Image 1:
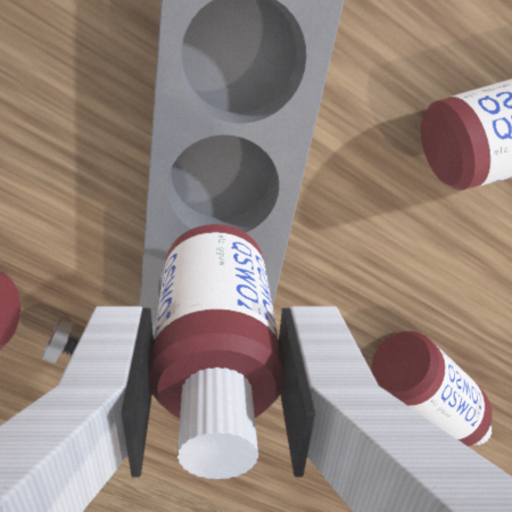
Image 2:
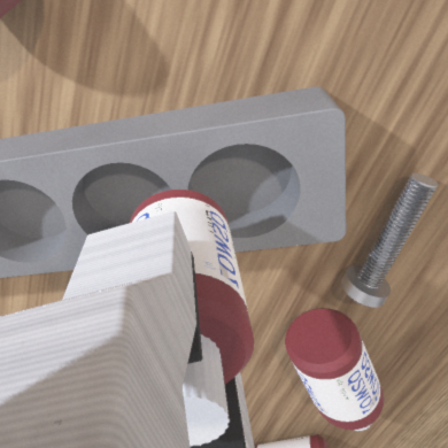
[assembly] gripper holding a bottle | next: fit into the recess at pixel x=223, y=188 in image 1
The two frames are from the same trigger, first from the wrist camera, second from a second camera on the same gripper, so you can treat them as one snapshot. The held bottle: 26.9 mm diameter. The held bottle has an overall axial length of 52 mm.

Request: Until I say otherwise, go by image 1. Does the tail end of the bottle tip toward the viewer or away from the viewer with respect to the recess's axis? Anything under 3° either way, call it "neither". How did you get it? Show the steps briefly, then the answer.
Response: Leading end at (214,260)
50 mm back along its center line: (217,443)
If it were straight, that would be at (220,429)
The difference has a component of 14.3 px away from the viewer
At about 3.96 px/mm, that's 14.3 / 3.96 = 3.6 mm
Its tail end leans asin(3.6 / 50) = 4° that way, so its leading end points toward the viewer
=> Away
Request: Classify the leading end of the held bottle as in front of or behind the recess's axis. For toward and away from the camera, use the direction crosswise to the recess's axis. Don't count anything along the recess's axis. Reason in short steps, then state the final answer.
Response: Image 1: leading end at (214,260), recess at (223,188)
Image 2: leading end at (178,227), recess at (124,209)
Let g be the gap along the axis, d the offset away from image 1's camera, and s the offset to the right in image 1
s ≈ -3.8 mm
In image 1 it looks 19.8 mm out along the axis: 0.41 g + 0.91 d + 0.04 s = 19.8
In image 2 it looks 1.0 mm out along the axis: 0.59 g - 0.49 d - 0.64 s = 1.0
Solving: g = 11.5 mm, d = 16.8 mm
=> Behind
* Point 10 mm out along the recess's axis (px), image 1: (224,204)
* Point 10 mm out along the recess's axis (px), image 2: (119,229)
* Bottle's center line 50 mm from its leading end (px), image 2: (186,409)
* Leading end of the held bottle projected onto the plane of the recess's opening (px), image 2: (180,203)
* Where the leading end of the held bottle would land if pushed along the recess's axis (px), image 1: (213,239)
